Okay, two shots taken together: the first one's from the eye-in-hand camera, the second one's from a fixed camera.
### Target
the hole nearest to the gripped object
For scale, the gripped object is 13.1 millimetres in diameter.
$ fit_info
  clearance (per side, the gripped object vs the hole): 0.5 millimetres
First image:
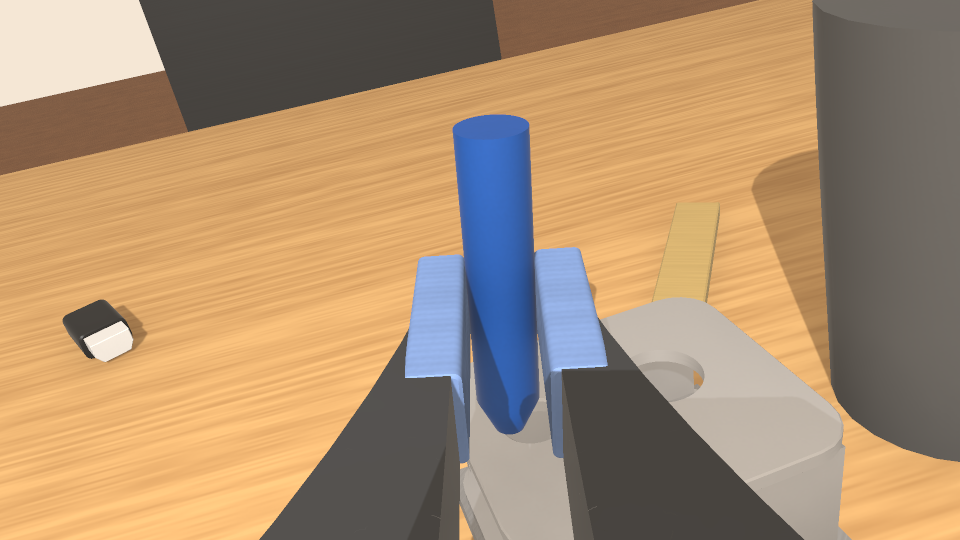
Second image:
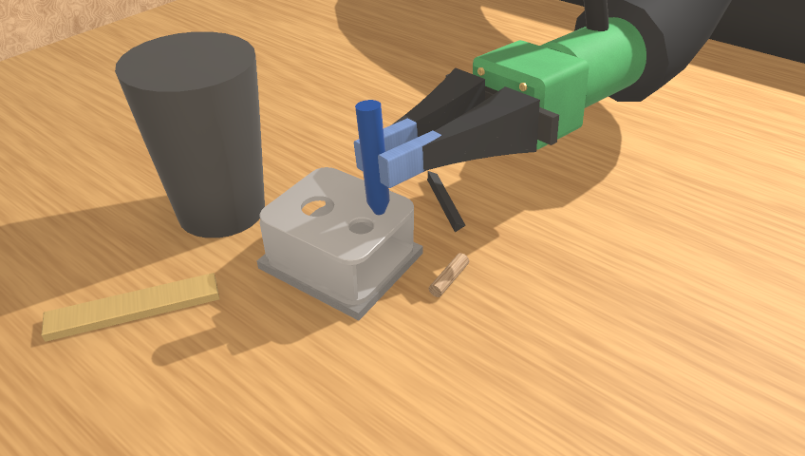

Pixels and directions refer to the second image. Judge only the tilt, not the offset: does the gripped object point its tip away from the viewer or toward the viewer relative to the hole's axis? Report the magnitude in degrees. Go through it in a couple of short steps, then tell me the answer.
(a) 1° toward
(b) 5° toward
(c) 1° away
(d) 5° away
If it were straight, the gripped object would be seen about 51° from end-on
It's seen about 56° from end-on
Its top leans 56 - 51 = 5° away from the viewer, so its tip points toward the viewer
So: b
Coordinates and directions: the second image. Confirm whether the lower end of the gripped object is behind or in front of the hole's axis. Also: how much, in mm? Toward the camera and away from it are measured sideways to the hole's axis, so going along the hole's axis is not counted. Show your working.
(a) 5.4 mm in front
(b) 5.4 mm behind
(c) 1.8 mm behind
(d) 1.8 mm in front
The second image: tip at (379, 211), hole at (361, 225)
The first image: tip at (509, 424), hole at (533, 419)
Let g be the gap along the axis, d the offset away from the second image's camera, and s the offset to the right in the second image
s ≈ 10.6 mm
In the second image it looks 7.1 mm out along the axis: 0.77 g + 0.64 d - 0.01 s = 7.1
In the first image it looks -0.1 mm out along the axis: 0.76 g - 0.4 d - 0.51 s = -0.1
Solving: g = 7.9 mm, d = 1.8 mm
So: c
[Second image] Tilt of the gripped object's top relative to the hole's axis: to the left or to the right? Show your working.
Tip at (379, 211)
50 mm back along its center line: (371, 132)
If it were straight, that would be at (377, 135)
The difference has a component of 6.4 px to the left
At about 1.94 px/mm, that's 6.4 / 1.94 = 3.3 mm
Its top leans asin(3.3 / 50) = 4° that way, so its tip points to the right
So: Left
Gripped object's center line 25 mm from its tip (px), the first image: (503, 325)
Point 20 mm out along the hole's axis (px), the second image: (359, 197)
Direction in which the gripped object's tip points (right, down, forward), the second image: [0.07, 0.80, 0.59]
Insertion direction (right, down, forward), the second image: [0.00, 0.76, 0.65]
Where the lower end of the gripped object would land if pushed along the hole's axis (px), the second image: (379, 222)
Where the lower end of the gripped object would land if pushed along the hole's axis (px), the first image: (515, 452)
